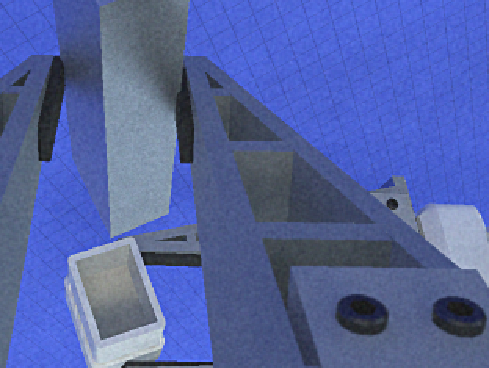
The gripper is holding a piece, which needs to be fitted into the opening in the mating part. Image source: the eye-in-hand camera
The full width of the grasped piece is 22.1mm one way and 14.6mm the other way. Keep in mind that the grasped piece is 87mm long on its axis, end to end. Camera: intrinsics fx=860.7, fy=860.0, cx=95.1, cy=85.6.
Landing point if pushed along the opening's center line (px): (111, 275)
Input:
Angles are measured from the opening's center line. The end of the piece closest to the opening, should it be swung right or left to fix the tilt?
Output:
It should be swung left.
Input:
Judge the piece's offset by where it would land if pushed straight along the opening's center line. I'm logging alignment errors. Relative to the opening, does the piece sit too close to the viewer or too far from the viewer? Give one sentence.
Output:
It sits too far from the viewer.
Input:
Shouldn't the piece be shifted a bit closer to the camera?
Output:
Yes
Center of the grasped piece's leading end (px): (119, 185)
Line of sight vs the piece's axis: 25°
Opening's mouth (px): (115, 290)
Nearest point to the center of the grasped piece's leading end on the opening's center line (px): (125, 204)
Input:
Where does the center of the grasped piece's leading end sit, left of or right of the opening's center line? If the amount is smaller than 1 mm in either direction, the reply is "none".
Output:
Left
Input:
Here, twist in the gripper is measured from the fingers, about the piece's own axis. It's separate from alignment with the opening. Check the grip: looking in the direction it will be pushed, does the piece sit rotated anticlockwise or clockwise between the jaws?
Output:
It sits rotated anticlockwise between the jaws.
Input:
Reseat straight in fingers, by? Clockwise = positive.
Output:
+26°
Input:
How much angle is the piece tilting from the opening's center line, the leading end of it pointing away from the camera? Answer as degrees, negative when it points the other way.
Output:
-2
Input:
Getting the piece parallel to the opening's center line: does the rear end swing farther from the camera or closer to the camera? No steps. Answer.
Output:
Closer
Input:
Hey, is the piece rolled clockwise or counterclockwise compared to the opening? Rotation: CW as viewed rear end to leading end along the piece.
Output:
Counterclockwise
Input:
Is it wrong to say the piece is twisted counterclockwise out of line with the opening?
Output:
No
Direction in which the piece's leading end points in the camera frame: [0.03, 0.53, 0.85]
